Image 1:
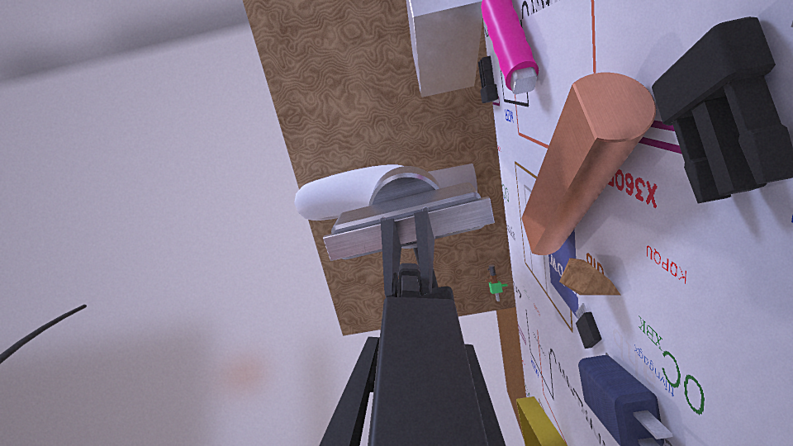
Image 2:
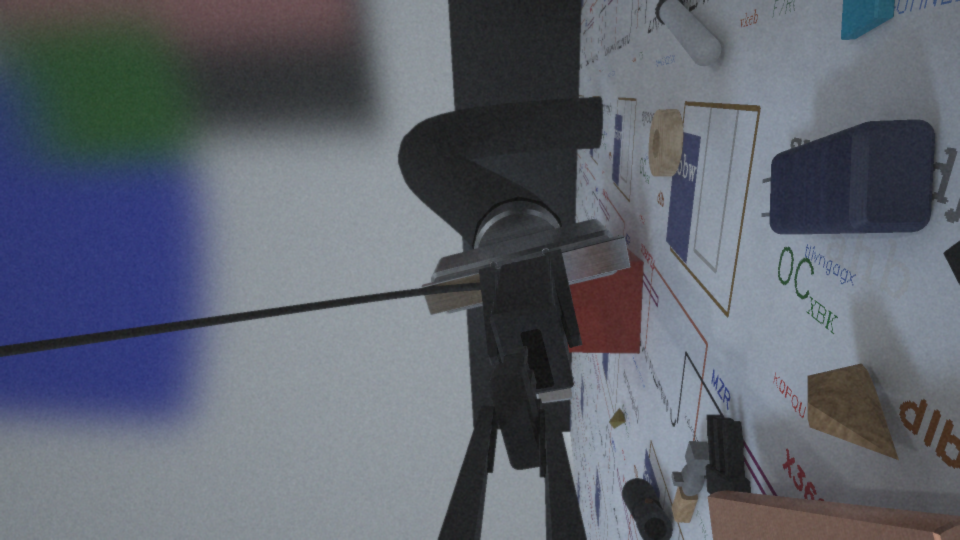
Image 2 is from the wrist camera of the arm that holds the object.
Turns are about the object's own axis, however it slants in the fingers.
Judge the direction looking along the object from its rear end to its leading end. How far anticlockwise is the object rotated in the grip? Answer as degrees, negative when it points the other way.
17
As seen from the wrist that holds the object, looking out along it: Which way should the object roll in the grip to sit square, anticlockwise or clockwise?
clockwise
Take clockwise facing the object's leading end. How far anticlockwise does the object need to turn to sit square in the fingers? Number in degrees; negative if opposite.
17
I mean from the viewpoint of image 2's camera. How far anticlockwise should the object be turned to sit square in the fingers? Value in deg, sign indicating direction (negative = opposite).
-17
